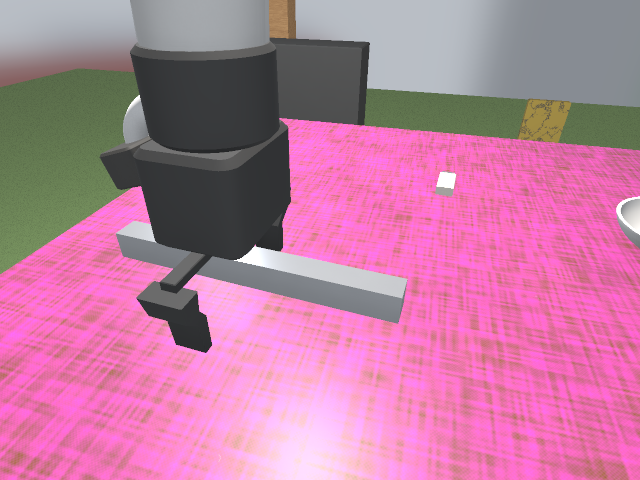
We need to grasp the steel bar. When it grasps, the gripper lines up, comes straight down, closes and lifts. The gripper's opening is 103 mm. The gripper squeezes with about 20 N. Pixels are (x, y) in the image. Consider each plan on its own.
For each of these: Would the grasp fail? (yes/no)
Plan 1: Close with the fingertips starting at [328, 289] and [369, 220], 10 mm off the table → yes
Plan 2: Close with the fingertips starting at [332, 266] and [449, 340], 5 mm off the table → yes
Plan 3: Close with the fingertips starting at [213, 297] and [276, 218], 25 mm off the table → yes
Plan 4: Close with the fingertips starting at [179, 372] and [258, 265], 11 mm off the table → yes
